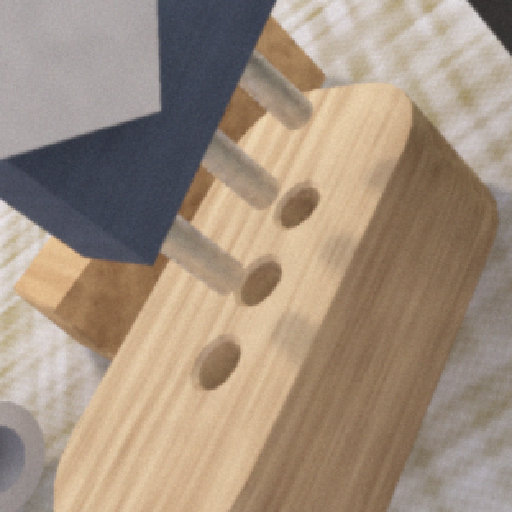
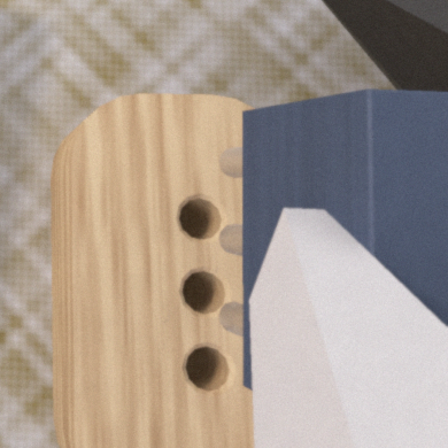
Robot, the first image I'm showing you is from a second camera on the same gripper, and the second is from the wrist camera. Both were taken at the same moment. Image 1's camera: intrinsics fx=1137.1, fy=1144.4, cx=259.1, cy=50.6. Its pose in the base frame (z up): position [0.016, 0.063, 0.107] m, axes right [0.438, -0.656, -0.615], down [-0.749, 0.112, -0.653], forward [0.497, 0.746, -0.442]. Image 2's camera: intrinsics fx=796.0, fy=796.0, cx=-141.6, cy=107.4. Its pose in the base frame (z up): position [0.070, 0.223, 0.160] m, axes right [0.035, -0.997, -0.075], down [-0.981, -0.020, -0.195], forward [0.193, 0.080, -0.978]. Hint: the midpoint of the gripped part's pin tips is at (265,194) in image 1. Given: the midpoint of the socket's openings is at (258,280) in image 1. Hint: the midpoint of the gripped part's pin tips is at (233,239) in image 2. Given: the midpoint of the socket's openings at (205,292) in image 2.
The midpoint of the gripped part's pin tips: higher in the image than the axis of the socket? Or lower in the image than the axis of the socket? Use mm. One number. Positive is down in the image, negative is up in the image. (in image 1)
-8.7
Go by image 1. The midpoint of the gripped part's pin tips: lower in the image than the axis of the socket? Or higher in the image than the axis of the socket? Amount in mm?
Higher, 8.7 mm
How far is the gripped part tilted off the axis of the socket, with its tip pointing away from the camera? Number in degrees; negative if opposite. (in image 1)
6
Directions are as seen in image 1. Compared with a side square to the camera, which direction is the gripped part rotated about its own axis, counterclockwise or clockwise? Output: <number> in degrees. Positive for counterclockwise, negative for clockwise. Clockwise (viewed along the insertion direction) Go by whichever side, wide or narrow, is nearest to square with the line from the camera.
25
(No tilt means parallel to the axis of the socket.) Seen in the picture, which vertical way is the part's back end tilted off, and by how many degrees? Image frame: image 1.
Down, 4°
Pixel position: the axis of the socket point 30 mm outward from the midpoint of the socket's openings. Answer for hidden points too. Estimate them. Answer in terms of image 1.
(102,136)
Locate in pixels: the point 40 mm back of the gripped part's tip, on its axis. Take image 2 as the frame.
(408,267)
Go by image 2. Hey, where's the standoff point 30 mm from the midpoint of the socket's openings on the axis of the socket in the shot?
(288,300)
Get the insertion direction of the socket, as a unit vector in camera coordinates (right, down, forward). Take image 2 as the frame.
[0.07, 0.19, 0.98]
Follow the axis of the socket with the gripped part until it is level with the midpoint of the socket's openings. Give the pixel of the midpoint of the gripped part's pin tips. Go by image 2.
(217,240)
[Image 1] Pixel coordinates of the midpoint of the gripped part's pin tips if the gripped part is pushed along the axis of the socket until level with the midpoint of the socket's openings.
(297,226)
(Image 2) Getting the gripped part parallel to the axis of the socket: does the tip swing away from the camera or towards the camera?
Away
